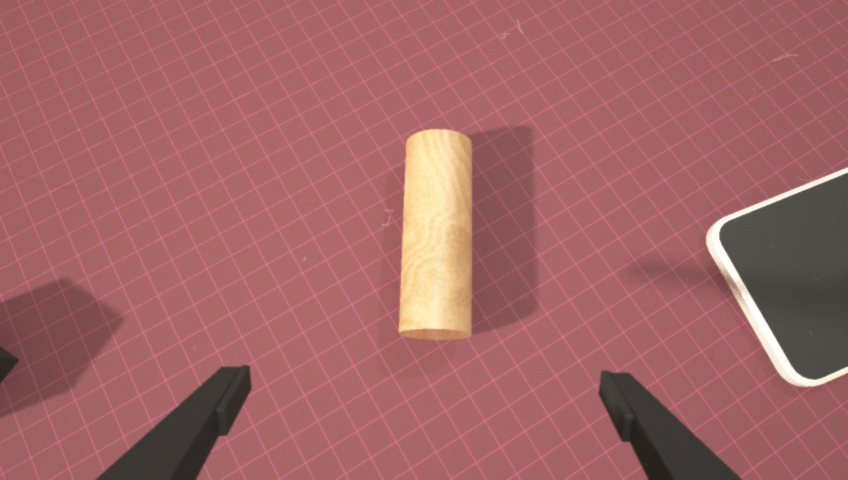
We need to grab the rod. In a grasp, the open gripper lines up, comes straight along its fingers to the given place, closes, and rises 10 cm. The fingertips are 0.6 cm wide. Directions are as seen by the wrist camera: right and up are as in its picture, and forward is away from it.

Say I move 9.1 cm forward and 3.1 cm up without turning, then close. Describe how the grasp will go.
It's held firmly, and lifts cleanly.

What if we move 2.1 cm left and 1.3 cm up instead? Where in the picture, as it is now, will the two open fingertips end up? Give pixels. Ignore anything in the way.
(162, 320) and (510, 325)

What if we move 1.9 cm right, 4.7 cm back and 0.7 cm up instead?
(285, 398) and (809, 406)
